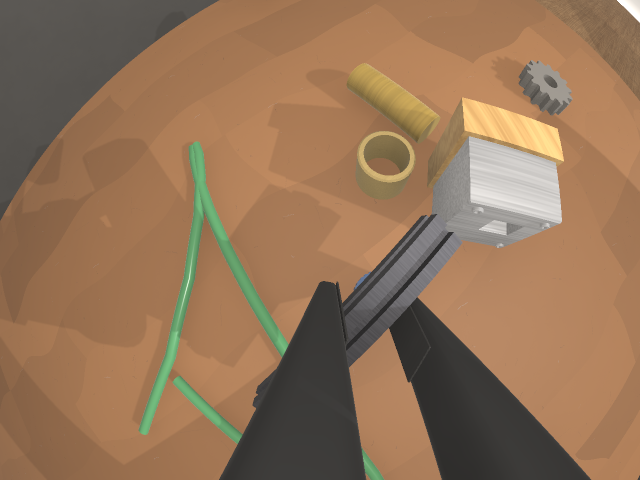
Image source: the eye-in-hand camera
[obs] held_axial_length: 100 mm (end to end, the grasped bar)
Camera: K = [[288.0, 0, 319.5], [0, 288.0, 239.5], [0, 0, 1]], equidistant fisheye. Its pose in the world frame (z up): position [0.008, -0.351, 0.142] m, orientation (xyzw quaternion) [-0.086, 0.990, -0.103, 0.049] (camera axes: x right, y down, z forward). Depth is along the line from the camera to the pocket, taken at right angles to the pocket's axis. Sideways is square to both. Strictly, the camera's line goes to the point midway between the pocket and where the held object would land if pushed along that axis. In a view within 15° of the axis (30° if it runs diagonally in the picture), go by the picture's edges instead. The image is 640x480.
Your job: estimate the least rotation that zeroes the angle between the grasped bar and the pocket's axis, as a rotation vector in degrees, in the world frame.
[6, 0, 34]

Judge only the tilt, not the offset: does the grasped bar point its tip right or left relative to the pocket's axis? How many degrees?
33° right

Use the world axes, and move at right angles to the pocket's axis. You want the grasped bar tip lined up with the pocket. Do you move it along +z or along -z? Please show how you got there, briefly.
Move right ≈ 25.3 mm, along [-0.91, 0.00, 0.41]
Move farther from the camera ≈ 16.0 mm, along [-0.41, 0.00, -0.91]
z: 25.3 × 0.41 + 16.0 × -0.91 = -4.2 mm
Final answer: -z

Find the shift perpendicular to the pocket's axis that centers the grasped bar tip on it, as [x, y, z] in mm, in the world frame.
[-29.6, 0.0, -4.2]

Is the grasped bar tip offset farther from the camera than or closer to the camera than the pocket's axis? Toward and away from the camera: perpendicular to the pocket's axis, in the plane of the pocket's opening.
closer

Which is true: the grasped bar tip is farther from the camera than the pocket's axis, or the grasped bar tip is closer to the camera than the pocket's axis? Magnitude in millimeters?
16.0 mm closer

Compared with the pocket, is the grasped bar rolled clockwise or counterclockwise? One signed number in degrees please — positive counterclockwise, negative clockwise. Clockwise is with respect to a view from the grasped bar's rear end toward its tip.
-14

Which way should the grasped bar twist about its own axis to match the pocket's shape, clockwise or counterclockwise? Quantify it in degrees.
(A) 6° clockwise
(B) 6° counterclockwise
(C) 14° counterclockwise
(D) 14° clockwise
C

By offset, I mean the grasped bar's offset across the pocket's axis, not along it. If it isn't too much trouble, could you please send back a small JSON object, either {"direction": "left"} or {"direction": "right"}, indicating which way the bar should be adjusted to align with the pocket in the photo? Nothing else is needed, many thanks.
{"direction": "right"}

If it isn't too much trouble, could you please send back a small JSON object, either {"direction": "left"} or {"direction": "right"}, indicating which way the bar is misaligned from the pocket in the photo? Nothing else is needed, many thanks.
{"direction": "left"}

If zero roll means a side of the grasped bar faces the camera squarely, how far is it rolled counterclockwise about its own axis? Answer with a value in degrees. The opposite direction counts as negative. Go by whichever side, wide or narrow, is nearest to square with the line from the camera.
-21

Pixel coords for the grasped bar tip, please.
x=441, y=228

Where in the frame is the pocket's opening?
x=500, y=228

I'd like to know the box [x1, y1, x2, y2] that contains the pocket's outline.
[478, 220, 524, 235]

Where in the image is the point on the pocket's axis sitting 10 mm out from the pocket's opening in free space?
x=500, y=250

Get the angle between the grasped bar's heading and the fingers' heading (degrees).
75

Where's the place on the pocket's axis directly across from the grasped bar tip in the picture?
x=500, y=242

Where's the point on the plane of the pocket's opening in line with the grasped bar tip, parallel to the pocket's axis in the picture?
x=442, y=212
